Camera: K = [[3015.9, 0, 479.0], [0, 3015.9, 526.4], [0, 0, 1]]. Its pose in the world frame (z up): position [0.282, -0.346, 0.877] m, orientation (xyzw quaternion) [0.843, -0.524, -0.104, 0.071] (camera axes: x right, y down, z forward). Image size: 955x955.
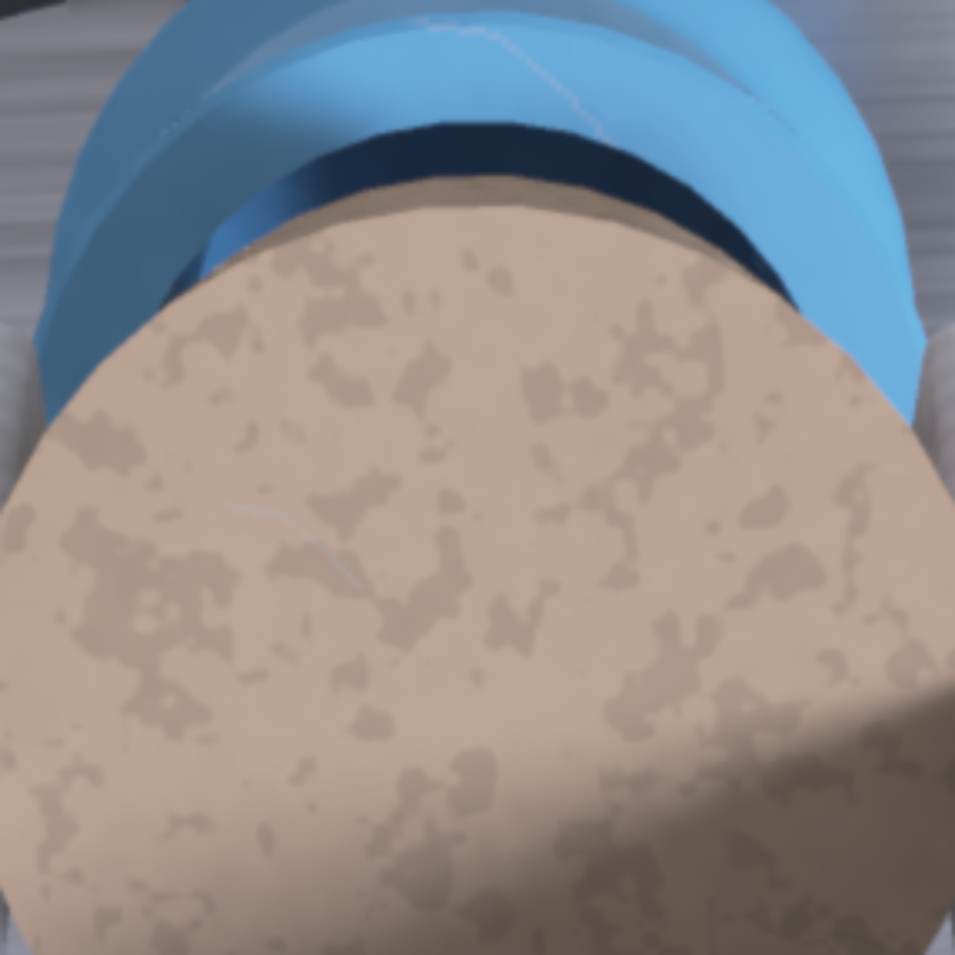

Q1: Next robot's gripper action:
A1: It's lined up and straight, so slide it straight in.

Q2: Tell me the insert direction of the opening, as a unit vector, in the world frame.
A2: [-0.05, 0.09, -0.99]

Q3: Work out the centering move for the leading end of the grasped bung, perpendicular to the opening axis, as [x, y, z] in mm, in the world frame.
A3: [0.0, 0.0, 0.0]

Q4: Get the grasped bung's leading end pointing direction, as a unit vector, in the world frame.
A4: [-0.05, 0.08, -0.99]
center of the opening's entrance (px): (479, 486)
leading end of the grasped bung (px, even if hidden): (479, 492)
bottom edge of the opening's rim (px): (479, 832)
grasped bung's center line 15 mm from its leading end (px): (479, 602)
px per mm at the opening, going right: 30.0

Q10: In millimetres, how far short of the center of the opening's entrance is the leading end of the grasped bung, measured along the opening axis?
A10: Hard to tell when looking along the axis: roughly 0 to 10 mm. A side view would help.
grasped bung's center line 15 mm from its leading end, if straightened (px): (479, 603)
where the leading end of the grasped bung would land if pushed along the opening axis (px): (479, 485)
